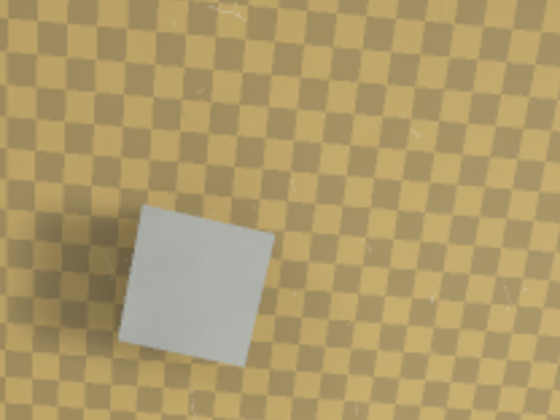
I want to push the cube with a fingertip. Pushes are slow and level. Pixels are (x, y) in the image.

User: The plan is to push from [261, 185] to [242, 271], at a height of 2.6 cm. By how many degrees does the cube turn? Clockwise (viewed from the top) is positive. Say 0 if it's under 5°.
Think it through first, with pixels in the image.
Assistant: In the image, it goes mostly down.
The center of mass is at [193, 286].
The push's line passes right of the center of mass.
Pushing down, right of the center of mass, turns it clockwise.
Answer: 20
